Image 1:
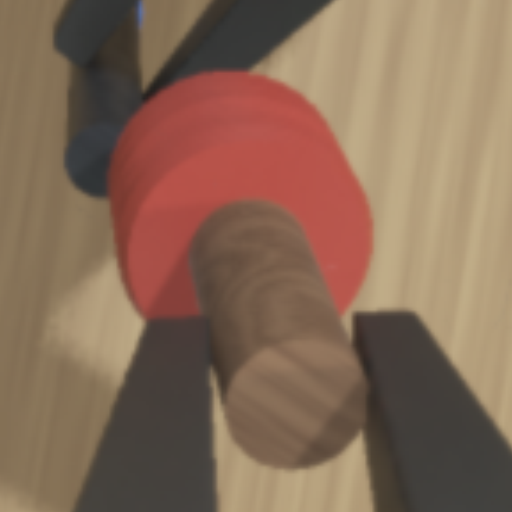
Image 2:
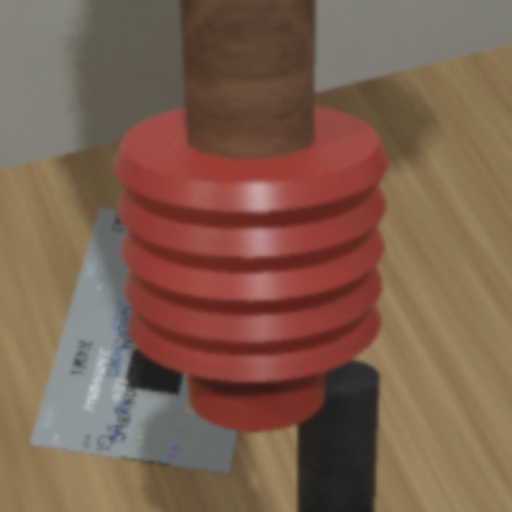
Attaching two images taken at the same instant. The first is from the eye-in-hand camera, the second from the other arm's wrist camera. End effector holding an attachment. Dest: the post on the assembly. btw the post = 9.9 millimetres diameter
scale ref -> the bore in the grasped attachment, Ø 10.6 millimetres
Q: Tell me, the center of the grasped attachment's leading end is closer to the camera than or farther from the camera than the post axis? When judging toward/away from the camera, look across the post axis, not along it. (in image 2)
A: closer
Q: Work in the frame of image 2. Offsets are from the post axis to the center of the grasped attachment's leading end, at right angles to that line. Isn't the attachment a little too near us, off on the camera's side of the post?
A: Yes
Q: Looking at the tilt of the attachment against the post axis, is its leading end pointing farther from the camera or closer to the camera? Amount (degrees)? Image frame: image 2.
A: farther, 5°
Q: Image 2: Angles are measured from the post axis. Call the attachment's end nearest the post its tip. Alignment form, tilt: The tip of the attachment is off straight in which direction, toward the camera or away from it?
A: The tip is off straight by 5° away from the camera.
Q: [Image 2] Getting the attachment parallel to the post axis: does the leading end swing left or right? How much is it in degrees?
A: 0°
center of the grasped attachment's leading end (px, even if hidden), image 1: (216, 155)
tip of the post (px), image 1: (105, 161)
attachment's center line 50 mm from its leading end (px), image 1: (278, 347)
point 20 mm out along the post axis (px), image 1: (104, 237)
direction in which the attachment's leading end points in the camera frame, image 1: [-0.10, -0.40, 0.91]
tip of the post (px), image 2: (338, 375)
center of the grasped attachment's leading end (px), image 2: (256, 397)
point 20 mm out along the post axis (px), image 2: (341, 211)
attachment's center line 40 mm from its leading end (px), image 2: (248, 24)
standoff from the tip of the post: 1.7 mm
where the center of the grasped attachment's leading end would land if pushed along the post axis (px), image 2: (256, 411)
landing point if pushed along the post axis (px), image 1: (215, 149)
